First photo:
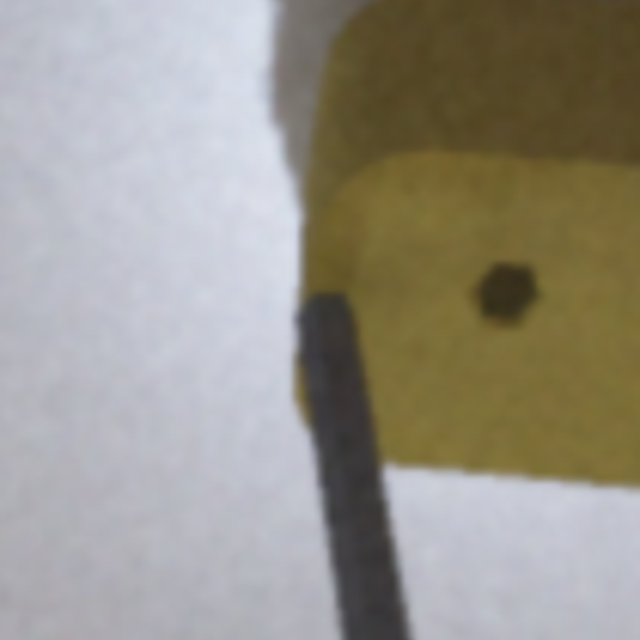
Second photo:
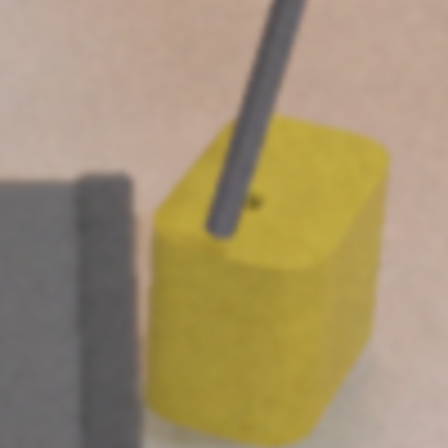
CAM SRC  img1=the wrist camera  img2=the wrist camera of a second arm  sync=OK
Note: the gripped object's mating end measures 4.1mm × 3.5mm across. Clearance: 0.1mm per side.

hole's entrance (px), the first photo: (507, 294)
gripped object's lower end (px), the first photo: (324, 312)
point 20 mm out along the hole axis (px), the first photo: (522, 465)
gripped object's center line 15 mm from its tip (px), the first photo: (350, 476)
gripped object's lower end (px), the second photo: (219, 232)
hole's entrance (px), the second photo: (244, 200)
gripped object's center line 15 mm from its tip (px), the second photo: (254, 118)
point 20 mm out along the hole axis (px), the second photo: (254, 52)
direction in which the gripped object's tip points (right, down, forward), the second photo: [-0.22, 0.86, 0.45]
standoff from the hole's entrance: 2.3 mm
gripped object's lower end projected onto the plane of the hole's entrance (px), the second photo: (218, 249)
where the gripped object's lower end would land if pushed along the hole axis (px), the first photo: (324, 295)
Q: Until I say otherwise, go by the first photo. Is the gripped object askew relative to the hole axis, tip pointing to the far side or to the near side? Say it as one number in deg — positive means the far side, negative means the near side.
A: -11
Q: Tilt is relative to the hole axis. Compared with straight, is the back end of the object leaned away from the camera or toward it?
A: Away from the camera
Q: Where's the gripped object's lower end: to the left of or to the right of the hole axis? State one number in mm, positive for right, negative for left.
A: -11.4
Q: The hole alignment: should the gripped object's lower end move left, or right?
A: right
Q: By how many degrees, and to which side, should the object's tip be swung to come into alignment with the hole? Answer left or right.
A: 6 degrees, right
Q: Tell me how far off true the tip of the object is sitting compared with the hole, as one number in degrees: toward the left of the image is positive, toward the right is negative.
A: 6°
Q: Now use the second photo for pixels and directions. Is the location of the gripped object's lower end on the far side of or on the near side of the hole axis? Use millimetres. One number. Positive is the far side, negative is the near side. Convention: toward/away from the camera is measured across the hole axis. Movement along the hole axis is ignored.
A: -11.1
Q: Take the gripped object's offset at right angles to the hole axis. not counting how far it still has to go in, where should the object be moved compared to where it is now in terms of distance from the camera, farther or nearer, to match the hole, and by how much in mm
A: farther, 11.1 mm
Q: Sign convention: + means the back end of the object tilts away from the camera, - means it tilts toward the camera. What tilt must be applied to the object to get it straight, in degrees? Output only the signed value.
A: -5
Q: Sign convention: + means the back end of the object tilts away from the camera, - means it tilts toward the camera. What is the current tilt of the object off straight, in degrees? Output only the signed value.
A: +5
